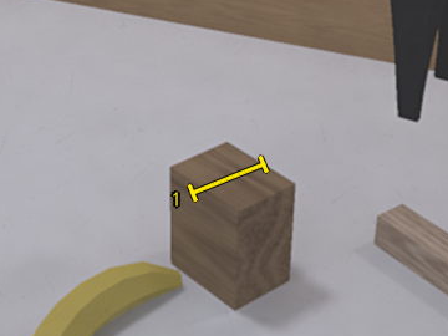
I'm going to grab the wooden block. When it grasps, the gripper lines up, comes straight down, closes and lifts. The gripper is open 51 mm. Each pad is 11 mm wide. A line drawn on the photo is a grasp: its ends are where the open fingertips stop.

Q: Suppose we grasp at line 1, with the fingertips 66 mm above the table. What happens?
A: It's held firmly, and lifts cleanly.
